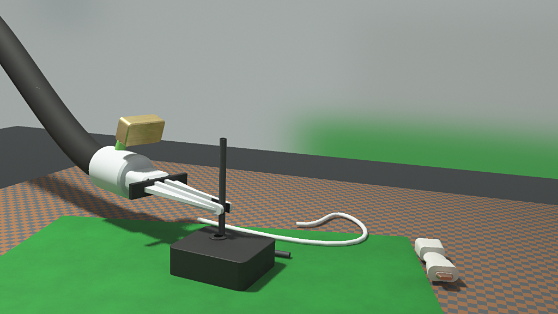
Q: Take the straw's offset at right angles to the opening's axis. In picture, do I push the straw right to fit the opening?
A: No

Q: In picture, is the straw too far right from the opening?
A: Yes

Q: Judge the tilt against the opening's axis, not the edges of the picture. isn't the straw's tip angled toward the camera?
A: no

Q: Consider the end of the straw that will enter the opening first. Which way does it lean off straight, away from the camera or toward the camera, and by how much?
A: Away from the camera, 3°
